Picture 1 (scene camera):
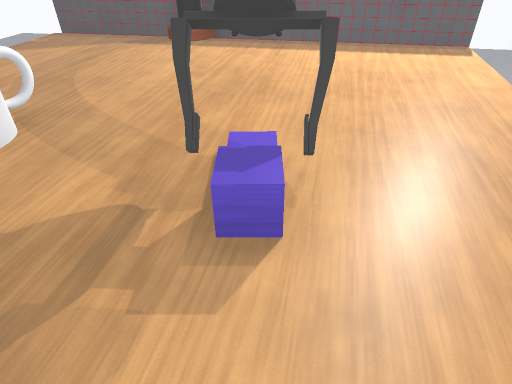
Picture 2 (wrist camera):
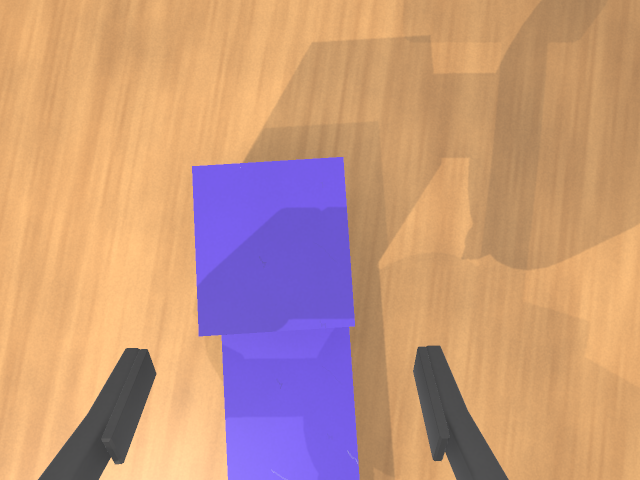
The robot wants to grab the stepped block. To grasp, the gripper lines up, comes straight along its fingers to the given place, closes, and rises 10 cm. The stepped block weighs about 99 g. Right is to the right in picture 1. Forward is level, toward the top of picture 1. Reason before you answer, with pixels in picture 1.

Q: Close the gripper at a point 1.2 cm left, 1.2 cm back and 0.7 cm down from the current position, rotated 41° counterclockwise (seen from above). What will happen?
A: Open fingertips: (182, 190) and (274, 154)
Their height above the table: 2.1 cm
Way in: clear.
The fingers overlap it by 1.7 cm from their tips.
They meet a corner or a slope.
That's too steep for friction to hold.
Answer: It slips out as the fingers close.
